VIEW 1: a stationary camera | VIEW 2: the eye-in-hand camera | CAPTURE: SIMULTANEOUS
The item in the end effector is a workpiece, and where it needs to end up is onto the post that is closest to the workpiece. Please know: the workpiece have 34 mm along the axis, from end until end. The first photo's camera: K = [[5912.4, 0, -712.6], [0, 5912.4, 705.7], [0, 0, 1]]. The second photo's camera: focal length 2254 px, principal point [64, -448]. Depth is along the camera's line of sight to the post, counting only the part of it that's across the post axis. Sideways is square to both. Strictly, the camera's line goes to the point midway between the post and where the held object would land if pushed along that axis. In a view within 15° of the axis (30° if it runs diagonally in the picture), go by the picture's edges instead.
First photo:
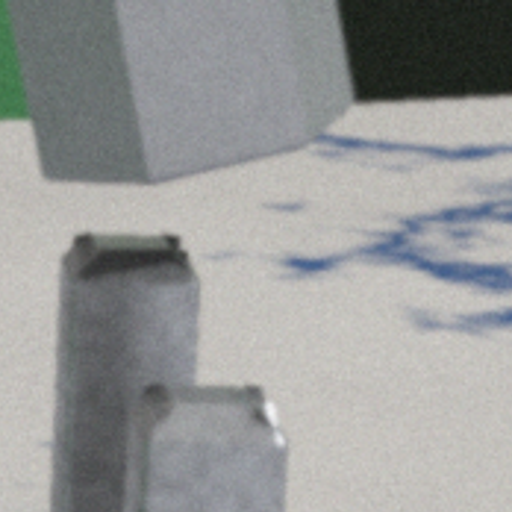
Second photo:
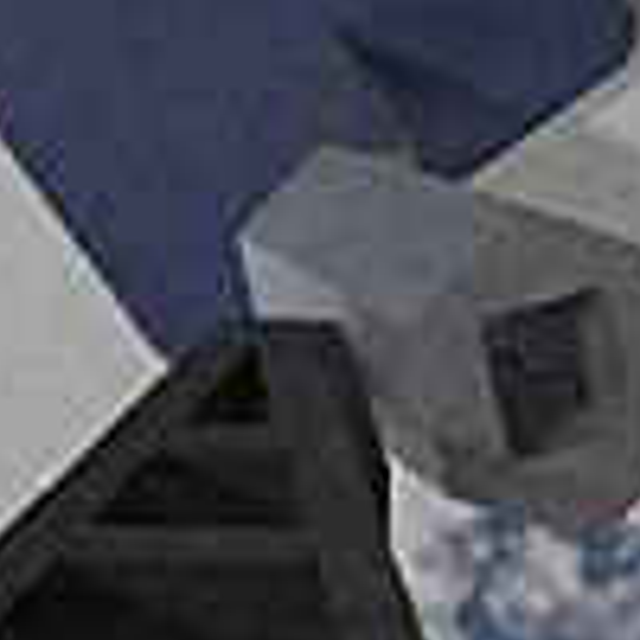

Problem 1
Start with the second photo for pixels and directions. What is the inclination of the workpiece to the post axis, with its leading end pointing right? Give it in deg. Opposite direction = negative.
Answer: -13.0
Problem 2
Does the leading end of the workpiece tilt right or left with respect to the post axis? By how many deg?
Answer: left, 13.0°
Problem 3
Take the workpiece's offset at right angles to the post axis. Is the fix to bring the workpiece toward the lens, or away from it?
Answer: Toward the lens, 1 mm.
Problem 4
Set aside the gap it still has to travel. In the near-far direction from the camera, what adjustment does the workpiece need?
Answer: Move it nearer the camera.
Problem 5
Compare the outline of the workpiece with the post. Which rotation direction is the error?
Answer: Clockwise
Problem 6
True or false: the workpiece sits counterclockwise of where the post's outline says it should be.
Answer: False.
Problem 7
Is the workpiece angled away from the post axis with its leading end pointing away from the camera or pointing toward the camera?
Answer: away
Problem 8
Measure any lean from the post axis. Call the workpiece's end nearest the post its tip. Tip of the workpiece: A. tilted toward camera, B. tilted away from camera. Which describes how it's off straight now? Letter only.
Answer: B
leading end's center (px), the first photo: [199, 146]
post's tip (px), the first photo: [131, 241]
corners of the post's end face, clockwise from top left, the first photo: [73, 230], [178, 231], [189, 252], [83, 251]
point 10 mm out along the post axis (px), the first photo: [140, 39]
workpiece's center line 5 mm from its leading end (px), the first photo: [180, 46]
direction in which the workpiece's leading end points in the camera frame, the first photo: [0.22, 0.94, 0.25]
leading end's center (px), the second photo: [354, 268]
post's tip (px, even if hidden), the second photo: [388, 221]
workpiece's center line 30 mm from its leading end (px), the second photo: [529, 358]
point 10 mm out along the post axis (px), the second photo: [407, 265]
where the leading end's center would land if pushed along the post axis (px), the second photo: [347, 246]
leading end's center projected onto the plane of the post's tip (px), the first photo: [194, 243]
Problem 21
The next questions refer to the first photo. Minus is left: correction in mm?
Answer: -3 mm
